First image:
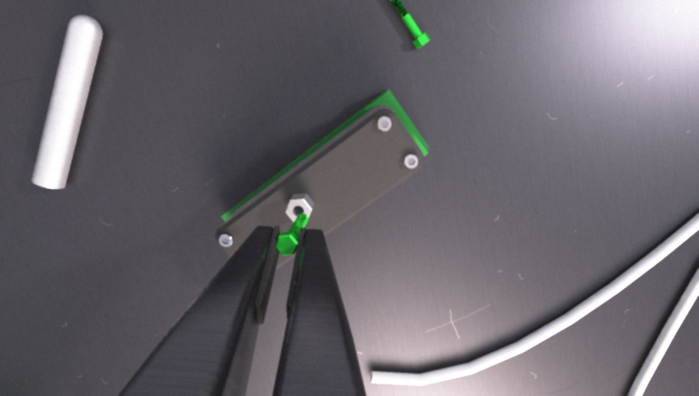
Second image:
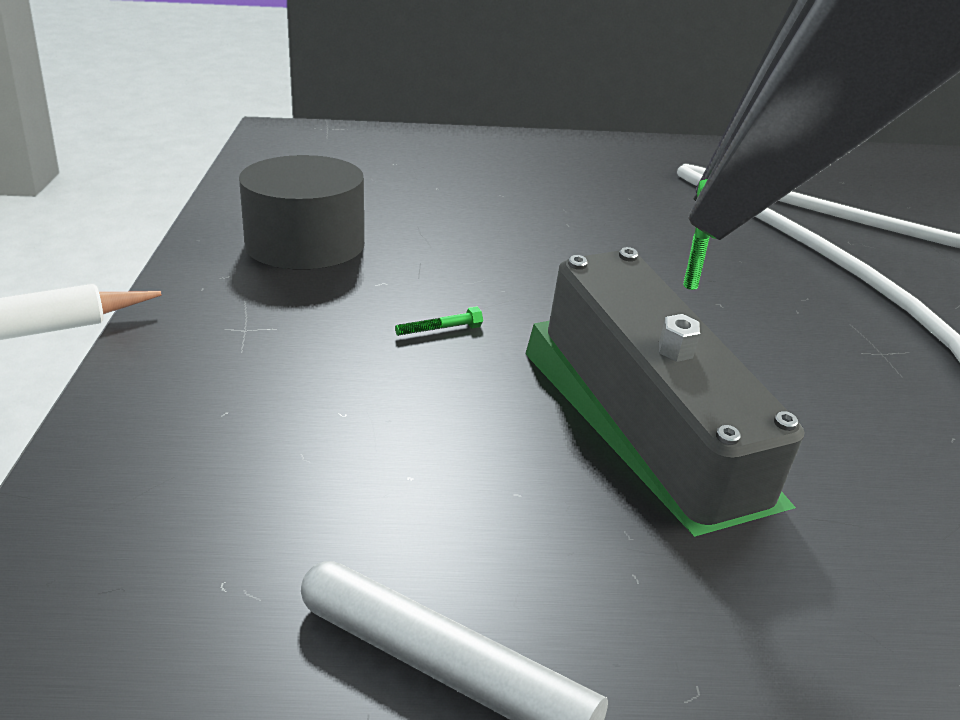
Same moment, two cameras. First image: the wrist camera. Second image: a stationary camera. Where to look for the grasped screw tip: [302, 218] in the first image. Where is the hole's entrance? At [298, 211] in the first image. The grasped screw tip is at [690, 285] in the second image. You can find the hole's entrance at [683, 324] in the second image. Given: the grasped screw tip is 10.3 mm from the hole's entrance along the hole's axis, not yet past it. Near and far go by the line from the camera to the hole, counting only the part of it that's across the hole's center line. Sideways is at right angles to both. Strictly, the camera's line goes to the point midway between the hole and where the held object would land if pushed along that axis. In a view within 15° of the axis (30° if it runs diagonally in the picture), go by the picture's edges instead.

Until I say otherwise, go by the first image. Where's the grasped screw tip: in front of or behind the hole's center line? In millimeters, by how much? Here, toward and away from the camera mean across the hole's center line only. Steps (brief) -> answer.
The first image: tip at [302, 218], hole at [298, 211]
The second image: tip at [690, 285], hole at [683, 324]
Let g be the gap along the axis, d the offset away from the first image's camera, and s the offset to the right in the first image
s ≈ 2.7 mm
In the first image it looks 1.6 mm out along the axis: 0.33 g + 0.94 d - 0.02 s = 1.6
In the second image it looks 10.3 mm out along the axis: 0.83 g - 0.19 d + 0.52 s = 10.3
Solving: g = 10.3 mm, d = -1.9 mm
=> in front, 1.9 mm

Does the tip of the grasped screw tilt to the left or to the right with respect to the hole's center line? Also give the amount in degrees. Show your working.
Tip at [302, 218]
30 mm back along its center line: [286, 245]
If it were straight, that would be at [289, 249]
The difference has a component of 4.5 px to the left
At about 3.37 px/mm, that's 4.5 / 3.37 = 1.3 mm
Its back end leans asin(1.3 / 30) = 2° that way, so its tip points to the right
=> right, 2°
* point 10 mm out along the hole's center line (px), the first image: [294, 219]
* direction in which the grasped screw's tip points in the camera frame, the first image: [0.06, -0.24, 0.97]
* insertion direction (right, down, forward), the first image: [0.03, -0.28, 0.96]
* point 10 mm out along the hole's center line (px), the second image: [691, 293]
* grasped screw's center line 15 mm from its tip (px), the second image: [701, 237]
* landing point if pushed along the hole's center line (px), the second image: [681, 317]
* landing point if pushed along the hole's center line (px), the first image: [306, 209]
